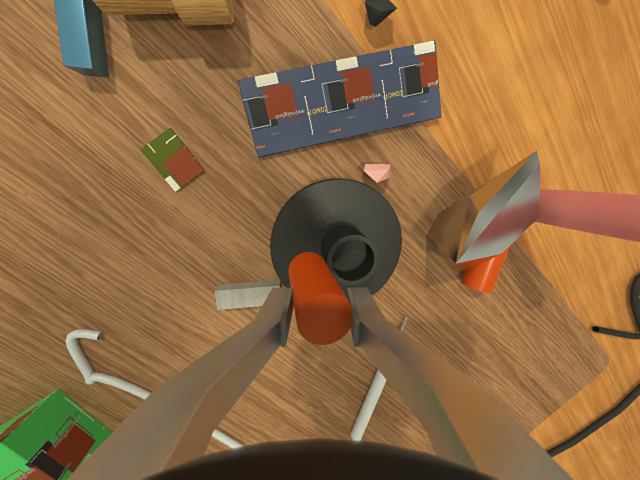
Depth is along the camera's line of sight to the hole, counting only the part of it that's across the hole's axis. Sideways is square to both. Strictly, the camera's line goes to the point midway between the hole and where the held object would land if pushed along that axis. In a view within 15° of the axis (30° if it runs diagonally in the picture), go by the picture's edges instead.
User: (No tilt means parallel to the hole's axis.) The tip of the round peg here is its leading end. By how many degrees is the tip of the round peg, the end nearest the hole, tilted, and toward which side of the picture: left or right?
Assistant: 3° to the left

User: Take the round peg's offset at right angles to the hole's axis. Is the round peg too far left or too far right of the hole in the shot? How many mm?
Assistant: Left, 27 mm

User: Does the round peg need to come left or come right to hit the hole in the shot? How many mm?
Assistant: Right, 27 mm
